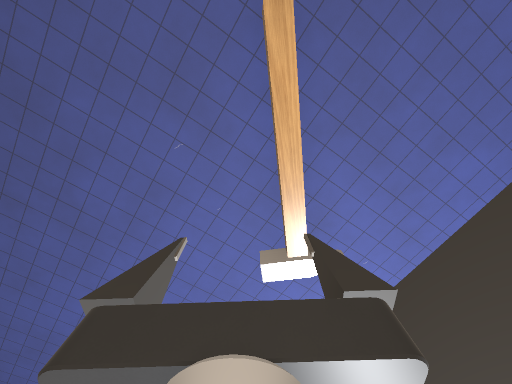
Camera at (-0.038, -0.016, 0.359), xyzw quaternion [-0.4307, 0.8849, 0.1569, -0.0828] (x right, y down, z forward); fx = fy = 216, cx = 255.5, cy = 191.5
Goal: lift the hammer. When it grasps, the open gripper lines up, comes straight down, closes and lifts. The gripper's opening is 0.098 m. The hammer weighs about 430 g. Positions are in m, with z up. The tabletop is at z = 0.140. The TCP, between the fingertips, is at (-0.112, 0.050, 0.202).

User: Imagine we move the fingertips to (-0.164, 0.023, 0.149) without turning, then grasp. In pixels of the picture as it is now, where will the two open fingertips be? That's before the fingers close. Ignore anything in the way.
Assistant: (252, 231) and (340, 228)

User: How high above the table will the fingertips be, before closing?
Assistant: 0.009 m

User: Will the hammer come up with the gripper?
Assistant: Yes.

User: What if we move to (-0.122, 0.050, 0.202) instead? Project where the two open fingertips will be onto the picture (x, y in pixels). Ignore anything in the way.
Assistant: (195, 246) and (310, 243)

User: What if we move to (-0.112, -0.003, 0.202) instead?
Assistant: (236, 202) and (360, 198)

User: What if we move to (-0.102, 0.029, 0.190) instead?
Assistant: (201, 210) and (315, 206)

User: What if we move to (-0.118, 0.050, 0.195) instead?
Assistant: (194, 239) and (305, 235)

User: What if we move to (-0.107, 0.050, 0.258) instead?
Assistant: (153, 286) and (320, 281)

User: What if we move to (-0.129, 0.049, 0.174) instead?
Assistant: (208, 235) and (308, 232)

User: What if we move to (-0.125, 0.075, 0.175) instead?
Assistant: (187, 246) and (285, 243)

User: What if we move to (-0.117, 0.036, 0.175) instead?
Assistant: (209, 219) and (313, 216)
